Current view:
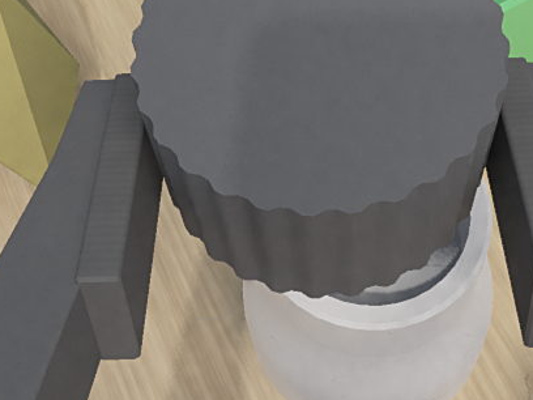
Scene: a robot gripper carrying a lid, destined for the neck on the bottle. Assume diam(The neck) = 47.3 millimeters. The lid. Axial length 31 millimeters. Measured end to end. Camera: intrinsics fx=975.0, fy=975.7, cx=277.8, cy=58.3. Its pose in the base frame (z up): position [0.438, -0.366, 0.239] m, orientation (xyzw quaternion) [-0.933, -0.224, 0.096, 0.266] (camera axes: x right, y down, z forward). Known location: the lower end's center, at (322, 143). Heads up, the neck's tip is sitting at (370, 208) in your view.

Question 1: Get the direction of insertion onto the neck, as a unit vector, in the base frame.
[0.00, 0.00, -1.00]
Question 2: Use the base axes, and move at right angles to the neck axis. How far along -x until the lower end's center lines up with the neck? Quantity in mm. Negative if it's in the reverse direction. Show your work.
Move right ≈ 8.6 mm, along [0.90, 0.43, 0.00]
Move to the far side ≈ 3.5 mm, along [-0.43, 0.90, 0.00]
x: 8.6 × 0.9 + 3.5 × -0.43 = 6.2 mm
Answer: -6.2
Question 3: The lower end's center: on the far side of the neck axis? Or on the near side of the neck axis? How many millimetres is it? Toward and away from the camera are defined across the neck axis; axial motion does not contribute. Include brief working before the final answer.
Lower end at (322, 143), neck at (370, 208)
Gap along the axis ≈ 33.8 mm
Pushed straight on, it lands at (325, 224)
Its miss has a component of 16.5 px to the near side
Scale that way ≈ 4.77 px/mm
Offset = 16.5 / 4.77 = 3.5 mm
Answer: near side, 3.5 mm
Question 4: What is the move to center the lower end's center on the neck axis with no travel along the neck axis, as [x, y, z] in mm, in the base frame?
[6.3, 6.9, 0.0]
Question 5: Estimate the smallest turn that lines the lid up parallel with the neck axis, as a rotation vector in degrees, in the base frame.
[0, 0, 0]
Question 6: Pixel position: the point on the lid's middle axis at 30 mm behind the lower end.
(318, 43)
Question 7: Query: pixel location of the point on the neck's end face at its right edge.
(487, 210)
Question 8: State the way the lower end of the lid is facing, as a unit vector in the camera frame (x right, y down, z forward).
[0.06, 0.54, 0.84]
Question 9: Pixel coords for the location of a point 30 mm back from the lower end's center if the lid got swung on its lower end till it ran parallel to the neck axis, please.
(317, 43)
